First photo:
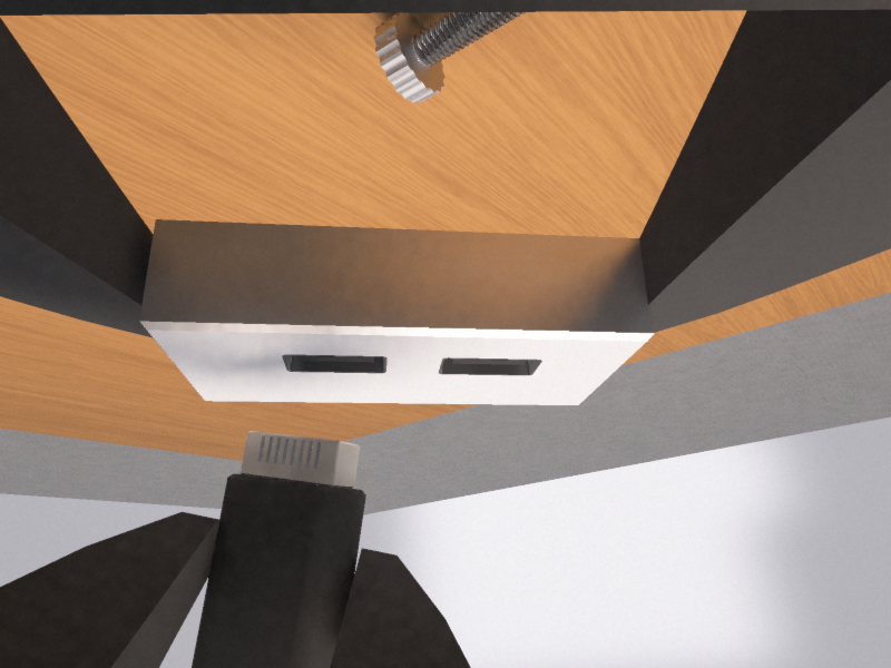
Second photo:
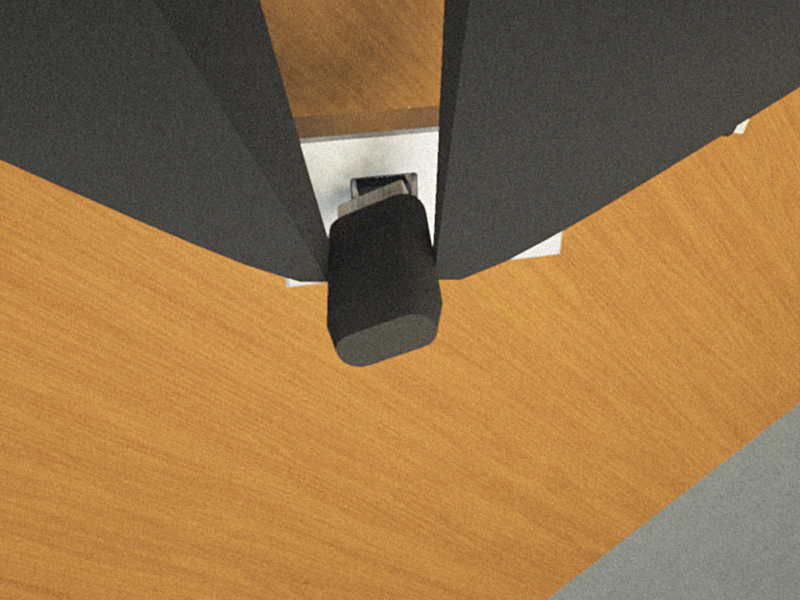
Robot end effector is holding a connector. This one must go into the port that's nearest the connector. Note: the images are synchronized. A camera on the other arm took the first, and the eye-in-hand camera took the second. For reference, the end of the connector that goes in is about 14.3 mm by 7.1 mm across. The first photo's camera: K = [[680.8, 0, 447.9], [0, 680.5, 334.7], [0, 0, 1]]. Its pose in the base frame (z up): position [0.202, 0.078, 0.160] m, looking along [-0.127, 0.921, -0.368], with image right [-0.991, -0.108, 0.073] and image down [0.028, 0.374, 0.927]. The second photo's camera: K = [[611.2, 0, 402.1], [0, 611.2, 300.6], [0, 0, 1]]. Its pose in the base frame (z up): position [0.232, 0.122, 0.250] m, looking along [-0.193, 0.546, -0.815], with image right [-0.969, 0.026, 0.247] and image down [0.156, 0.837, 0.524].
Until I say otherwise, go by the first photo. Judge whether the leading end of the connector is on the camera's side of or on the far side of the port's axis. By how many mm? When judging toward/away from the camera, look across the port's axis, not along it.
2.2 mm to the camera's side

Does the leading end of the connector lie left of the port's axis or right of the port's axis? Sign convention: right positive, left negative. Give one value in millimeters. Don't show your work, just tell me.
-3.9

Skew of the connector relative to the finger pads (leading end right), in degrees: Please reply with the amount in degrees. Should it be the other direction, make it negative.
-4

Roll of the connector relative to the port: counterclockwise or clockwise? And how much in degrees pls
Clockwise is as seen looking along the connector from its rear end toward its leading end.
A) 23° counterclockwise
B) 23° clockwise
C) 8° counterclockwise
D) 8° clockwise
A

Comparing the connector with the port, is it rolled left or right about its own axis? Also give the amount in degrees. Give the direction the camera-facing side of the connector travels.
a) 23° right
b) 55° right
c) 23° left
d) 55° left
c

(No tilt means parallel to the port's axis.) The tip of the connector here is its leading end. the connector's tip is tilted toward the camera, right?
yes

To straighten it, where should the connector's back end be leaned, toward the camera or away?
It should be leaned toward the camera.

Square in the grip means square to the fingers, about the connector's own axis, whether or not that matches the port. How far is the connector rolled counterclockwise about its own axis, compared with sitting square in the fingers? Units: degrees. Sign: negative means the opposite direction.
21
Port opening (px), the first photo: (336, 364)
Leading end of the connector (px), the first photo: (304, 437)
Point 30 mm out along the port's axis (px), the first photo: (326, 574)
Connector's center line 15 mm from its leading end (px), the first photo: (286, 548)
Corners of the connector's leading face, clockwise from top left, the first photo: (246, 430), (339, 440), (361, 445), (273, 435)
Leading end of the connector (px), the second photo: (376, 205)
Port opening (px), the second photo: (384, 191)
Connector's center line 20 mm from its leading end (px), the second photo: (380, 268)
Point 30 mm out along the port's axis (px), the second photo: (412, 256)
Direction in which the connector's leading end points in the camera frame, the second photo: [-0.07, -0.68, 0.73]
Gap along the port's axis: 11.9 mm
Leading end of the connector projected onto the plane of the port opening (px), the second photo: (367, 182)
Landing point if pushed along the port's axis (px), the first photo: (309, 358)

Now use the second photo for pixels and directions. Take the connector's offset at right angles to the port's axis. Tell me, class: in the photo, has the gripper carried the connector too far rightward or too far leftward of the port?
It has carried it too far leftward.
